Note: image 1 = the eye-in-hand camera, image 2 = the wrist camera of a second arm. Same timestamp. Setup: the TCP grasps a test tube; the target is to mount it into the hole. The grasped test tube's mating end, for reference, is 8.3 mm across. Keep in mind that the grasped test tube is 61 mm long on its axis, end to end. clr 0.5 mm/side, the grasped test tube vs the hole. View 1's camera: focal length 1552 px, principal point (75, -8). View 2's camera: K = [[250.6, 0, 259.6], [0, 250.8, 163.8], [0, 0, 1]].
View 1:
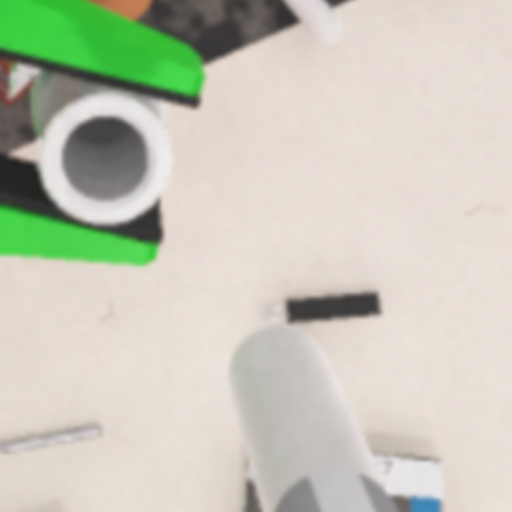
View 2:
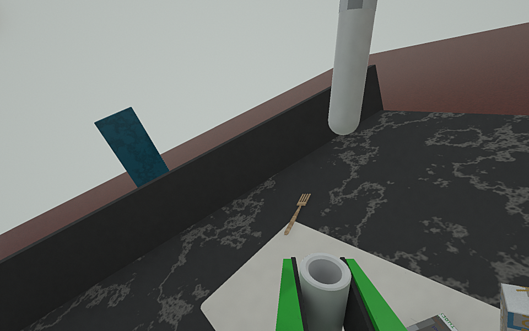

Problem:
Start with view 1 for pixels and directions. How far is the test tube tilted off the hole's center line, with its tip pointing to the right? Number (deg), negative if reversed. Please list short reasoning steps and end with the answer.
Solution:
Tip at (272, 359)
20 mm back along its center line: (310, 463)
If it were straight, that would be at (310, 462)
The difference has a component of 0.1 px to the right
At about 14.18 px/mm, that's 0.1 / 14.18 = 0.0 mm
Its rear end leans asin(0.0 / 20) = 0° that way
So: 0

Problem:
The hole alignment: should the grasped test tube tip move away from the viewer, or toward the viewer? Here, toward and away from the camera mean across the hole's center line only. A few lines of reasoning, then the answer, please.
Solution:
View 1: tip at (272, 359), hole at (105, 160)
View 2: tip at (341, 134), hole at (325, 268)
Let g be the gap along the axis, d the offset away from view 1's camera, and s the offset to the right in view 1
s ≈ 10.5 mm
In view 1 it looks 18.0 mm out along the axis: 0.24 g + 0.96 d - 0.13 s = 18.0
In view 2 it looks 36.1 mm out along the axis: 0.74 g + 0.5 d + 0.46 s = 36.1
Solving: g = 34.4 mm, d = 11.6 mm
So: Toward
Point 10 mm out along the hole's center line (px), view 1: (108, 184)
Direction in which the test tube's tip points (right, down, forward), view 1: [-0.01, -0.13, 0.99]
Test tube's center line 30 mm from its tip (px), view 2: (356, 12)
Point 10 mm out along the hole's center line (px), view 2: (328, 239)
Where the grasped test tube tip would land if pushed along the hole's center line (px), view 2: (329, 235)
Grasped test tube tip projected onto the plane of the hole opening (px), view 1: (228, 239)
